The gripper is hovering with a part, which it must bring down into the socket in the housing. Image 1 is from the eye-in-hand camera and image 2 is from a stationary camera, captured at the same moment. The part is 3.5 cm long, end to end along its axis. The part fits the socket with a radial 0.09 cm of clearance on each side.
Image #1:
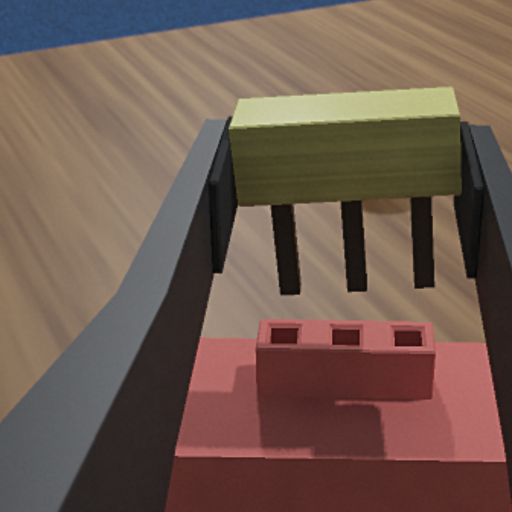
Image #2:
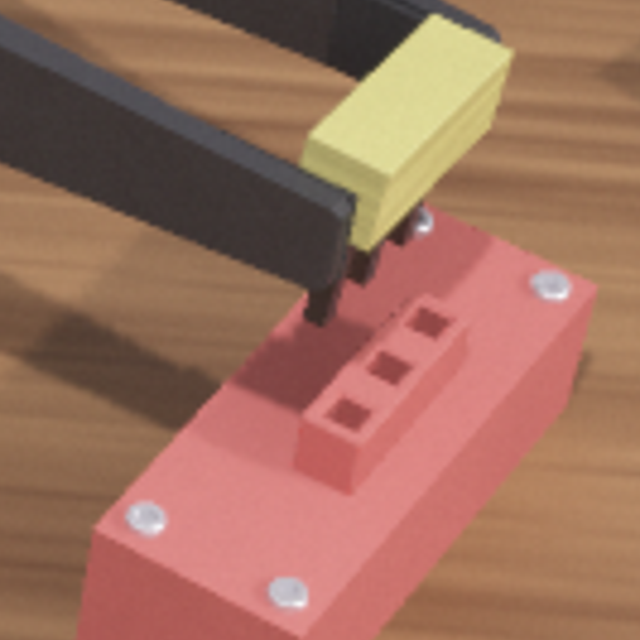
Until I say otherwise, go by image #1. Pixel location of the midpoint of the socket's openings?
(346, 334)

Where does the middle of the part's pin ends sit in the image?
(357, 286)

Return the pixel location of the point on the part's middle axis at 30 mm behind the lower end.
(346, 133)

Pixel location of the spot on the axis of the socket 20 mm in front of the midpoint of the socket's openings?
(348, 245)

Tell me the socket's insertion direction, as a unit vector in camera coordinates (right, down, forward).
[-0.03, 0.90, 0.43]

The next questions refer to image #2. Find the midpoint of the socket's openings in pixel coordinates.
(388, 364)

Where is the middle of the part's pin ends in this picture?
(358, 276)

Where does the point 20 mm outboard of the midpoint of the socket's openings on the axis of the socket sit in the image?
(410, 267)

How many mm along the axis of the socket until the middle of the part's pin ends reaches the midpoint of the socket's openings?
16 mm

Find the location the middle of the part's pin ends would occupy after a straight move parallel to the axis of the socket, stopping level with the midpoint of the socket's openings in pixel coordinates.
(342, 351)

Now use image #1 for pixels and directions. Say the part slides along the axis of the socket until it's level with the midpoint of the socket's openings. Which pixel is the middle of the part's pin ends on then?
(355, 356)

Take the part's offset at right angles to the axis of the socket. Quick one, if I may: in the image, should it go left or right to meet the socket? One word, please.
left

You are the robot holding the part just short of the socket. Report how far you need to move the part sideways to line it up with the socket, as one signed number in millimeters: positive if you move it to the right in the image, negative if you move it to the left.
-2 mm

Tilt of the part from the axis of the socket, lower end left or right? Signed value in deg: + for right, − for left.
5

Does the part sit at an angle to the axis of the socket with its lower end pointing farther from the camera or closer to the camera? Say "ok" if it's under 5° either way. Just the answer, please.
ok

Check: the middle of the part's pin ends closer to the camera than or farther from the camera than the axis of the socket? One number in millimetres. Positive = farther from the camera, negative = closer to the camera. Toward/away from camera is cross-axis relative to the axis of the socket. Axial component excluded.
-7

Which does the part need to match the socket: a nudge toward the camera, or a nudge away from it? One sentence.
It needs a nudge away from the camera.
